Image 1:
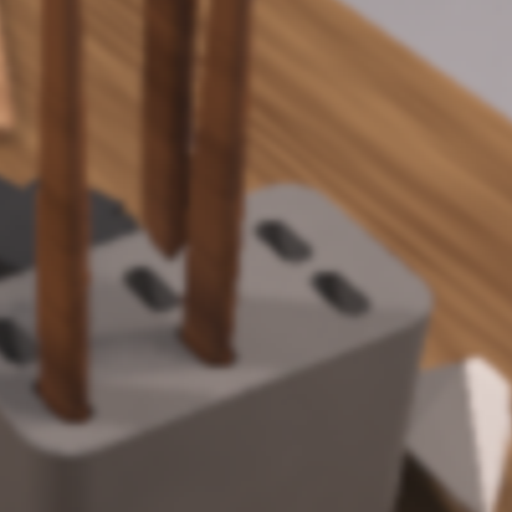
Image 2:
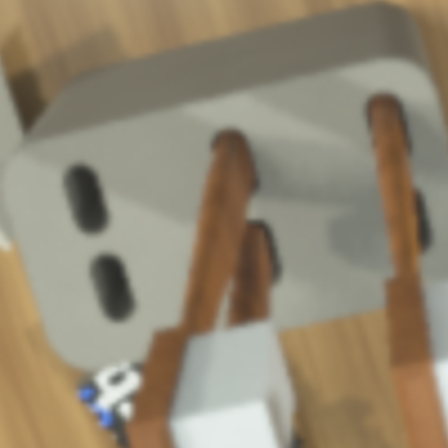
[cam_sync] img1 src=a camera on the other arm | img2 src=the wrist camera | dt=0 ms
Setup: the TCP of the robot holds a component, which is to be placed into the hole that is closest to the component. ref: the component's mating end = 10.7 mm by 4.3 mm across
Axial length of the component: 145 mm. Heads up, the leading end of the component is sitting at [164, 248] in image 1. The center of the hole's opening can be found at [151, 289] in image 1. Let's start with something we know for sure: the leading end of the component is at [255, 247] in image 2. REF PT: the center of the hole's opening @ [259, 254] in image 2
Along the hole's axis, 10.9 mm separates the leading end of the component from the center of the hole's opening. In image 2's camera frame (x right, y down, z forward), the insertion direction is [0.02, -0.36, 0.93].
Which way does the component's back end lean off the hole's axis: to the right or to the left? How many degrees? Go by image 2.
1 degree right
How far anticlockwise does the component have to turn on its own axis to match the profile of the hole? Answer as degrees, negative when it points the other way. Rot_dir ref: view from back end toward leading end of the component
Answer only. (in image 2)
4
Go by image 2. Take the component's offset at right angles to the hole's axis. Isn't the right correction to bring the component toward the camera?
No
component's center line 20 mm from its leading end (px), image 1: [167, 130]
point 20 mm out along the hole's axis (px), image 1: [156, 178]
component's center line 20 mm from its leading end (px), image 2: [251, 291]
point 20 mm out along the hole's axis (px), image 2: [252, 296]
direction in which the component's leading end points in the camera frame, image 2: [0.00, -0.36, 0.93]
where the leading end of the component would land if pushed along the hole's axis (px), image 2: [258, 226]
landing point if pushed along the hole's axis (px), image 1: [161, 307]
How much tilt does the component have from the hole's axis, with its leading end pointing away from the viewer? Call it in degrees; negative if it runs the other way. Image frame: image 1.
1
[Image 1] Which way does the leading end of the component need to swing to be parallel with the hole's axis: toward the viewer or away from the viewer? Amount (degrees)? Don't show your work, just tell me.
1 degree toward
